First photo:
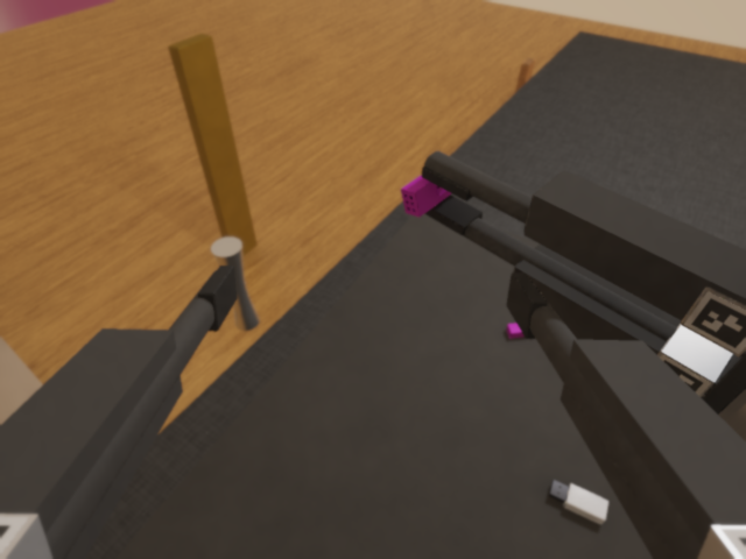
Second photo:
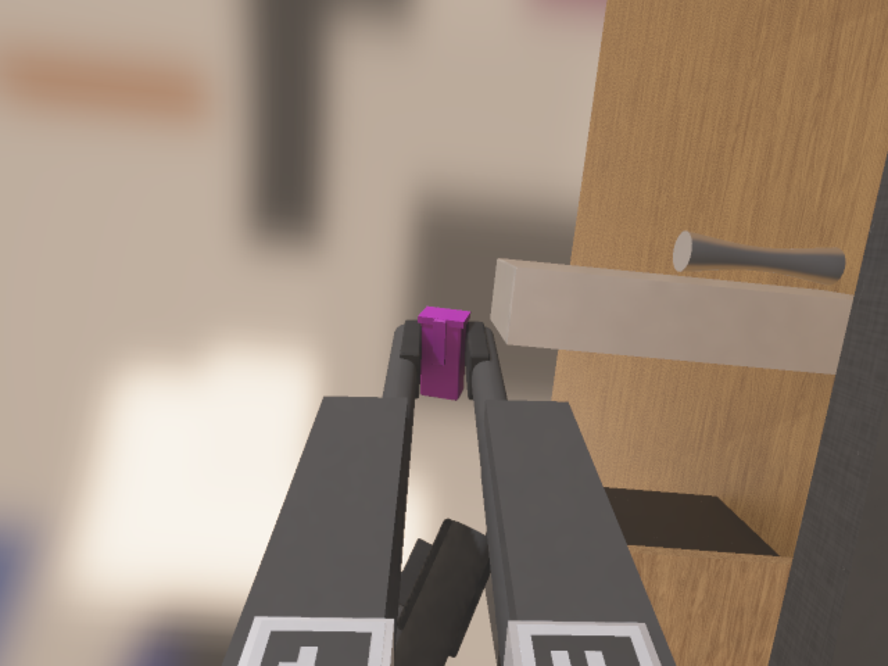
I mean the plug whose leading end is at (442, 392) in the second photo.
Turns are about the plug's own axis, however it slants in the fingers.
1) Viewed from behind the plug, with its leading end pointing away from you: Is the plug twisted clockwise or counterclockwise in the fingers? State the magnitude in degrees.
16 deg clockwise

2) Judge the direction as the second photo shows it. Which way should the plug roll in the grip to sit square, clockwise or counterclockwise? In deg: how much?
16 deg counterclockwise
